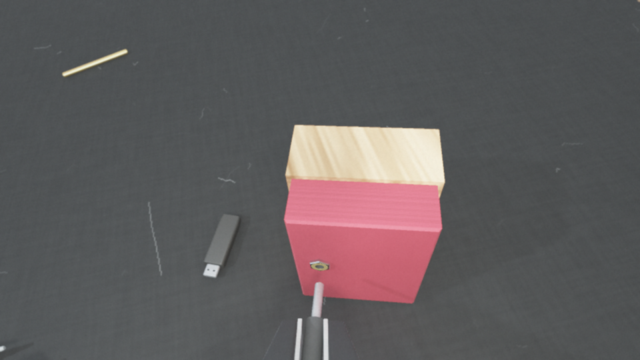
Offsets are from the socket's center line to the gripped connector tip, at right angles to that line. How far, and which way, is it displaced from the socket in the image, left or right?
0.9 mm right
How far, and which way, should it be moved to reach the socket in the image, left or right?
0.9 mm left
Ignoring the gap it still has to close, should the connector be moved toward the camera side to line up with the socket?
No
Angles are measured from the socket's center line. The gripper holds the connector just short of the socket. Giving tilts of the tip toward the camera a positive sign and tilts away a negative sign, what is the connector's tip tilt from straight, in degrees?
-11°
